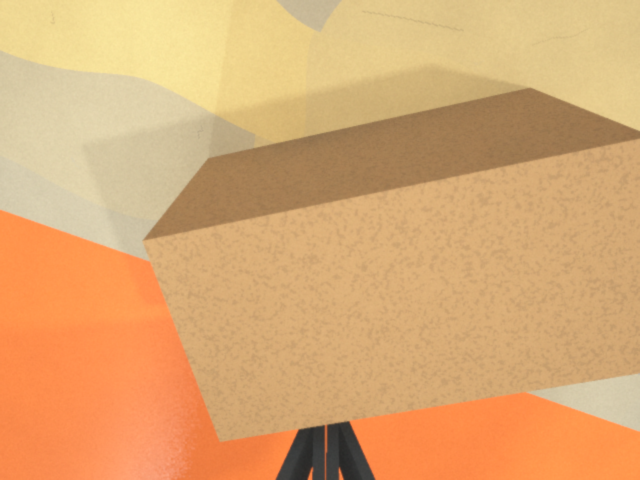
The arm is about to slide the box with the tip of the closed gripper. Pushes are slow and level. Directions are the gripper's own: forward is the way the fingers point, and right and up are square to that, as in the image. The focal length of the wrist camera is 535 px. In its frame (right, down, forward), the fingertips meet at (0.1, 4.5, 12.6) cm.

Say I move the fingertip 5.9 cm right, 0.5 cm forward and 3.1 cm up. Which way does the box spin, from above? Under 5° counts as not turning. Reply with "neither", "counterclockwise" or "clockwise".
counterclockwise

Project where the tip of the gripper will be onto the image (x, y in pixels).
(608, 319)

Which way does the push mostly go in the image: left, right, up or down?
right
